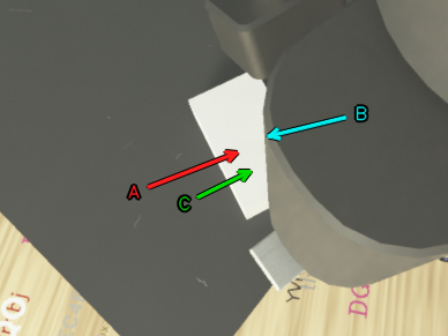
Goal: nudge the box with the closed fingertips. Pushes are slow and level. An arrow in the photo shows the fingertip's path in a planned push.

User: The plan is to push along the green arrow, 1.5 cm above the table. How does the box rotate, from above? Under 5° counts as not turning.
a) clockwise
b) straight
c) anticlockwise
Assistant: c
